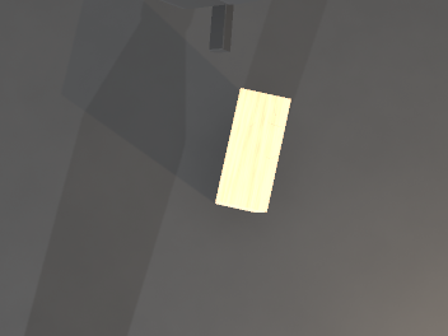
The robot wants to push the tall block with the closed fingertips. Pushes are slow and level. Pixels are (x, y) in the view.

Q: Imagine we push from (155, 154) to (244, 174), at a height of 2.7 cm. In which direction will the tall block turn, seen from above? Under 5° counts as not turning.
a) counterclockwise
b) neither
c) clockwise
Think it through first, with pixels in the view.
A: In the view, it goes mostly right.
The center of mass is at (248, 157).
The push's line passes below the center of mass.
Pushing right, below the center of mass, turns it counterclockwise.
Answer: a
